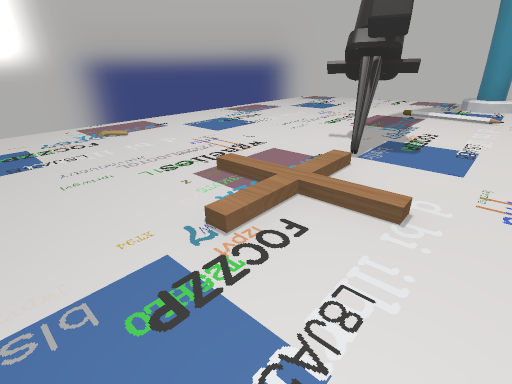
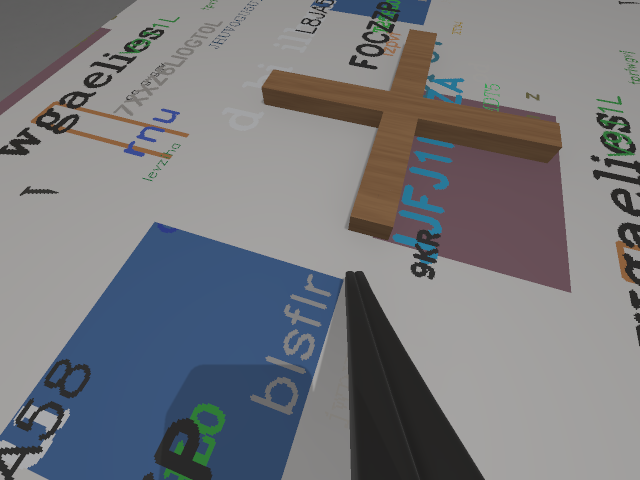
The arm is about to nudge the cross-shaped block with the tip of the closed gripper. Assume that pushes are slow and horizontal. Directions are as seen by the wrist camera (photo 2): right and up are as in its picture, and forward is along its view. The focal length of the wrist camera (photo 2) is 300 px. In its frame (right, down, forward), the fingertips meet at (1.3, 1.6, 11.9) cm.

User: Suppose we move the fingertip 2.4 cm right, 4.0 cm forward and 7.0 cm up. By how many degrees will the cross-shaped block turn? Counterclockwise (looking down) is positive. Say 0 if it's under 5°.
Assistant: 0

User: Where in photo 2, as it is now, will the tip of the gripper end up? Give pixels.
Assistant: (390, 138)

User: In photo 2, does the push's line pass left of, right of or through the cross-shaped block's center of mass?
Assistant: Through it
